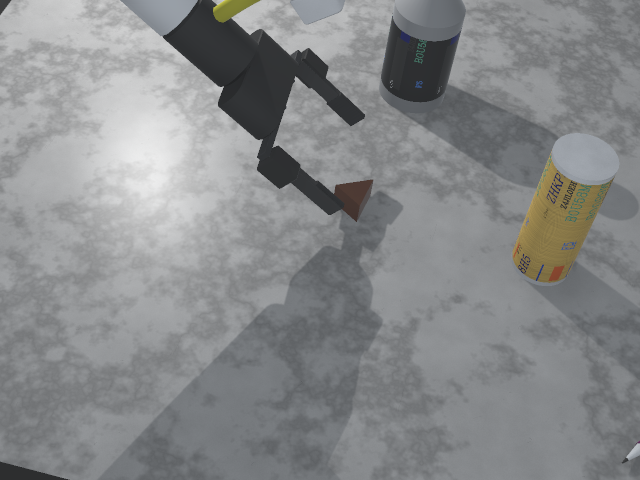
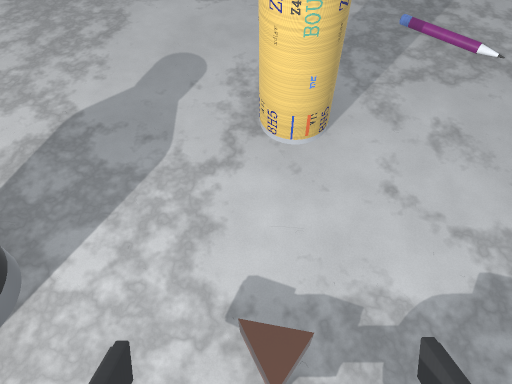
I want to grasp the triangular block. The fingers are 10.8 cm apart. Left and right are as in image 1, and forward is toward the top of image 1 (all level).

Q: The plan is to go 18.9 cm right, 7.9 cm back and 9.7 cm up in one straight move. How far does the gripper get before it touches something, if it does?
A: All the way
